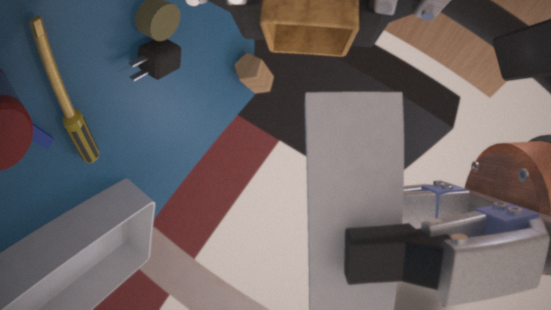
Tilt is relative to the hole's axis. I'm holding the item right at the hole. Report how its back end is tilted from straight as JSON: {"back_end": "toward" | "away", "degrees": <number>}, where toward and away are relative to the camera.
{"back_end": "away", "degrees": 1.7}
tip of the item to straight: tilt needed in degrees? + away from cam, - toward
+1.7°
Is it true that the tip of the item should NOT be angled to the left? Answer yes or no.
yes
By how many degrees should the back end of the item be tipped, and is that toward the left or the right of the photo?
5.1°, toward the left.
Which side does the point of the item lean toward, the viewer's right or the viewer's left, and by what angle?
The viewer's left, 5.1°
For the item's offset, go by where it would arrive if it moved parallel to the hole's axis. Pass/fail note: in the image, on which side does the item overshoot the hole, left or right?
Right
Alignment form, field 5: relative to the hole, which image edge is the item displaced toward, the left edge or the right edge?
Right edge
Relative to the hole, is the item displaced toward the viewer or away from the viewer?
Toward the viewer
